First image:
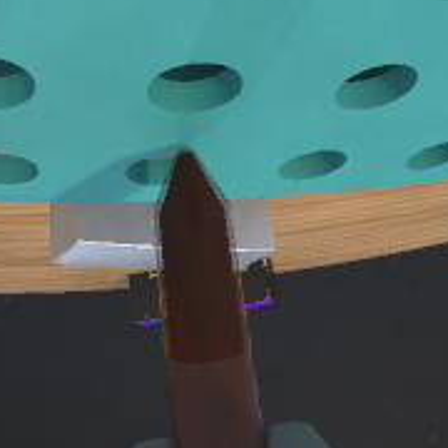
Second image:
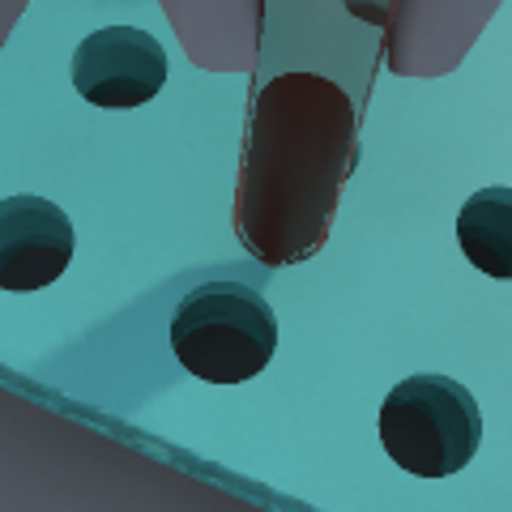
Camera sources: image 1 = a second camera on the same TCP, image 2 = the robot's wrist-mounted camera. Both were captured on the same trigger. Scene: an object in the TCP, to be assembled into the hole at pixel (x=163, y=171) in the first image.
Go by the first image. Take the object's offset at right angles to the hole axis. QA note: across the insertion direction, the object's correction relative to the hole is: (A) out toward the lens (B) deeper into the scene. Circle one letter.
B
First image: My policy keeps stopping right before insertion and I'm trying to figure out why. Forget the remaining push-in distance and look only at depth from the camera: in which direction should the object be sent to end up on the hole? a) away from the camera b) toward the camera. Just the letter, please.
a
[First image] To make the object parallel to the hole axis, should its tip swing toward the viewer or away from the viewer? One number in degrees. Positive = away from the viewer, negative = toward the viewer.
-6
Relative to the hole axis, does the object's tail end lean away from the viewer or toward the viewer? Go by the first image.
toward
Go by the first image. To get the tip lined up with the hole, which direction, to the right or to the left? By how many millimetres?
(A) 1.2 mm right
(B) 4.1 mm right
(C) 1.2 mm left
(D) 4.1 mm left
D
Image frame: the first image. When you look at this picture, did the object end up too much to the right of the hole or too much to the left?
right
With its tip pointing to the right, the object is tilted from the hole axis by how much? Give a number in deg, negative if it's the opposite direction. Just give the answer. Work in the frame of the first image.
1
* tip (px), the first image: [185, 151]
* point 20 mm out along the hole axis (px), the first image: [175, 279]
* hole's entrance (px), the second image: [224, 332]
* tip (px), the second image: [273, 258]
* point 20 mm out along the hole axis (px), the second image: [233, 283]
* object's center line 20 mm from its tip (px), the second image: [290, 180]
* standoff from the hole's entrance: 1.3 mm
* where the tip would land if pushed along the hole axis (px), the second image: [272, 261]
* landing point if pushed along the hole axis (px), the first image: [184, 144]
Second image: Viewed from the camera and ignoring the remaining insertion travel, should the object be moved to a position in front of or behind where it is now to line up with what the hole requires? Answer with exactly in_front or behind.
in_front
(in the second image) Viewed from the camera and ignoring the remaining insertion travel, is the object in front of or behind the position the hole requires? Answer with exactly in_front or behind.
behind
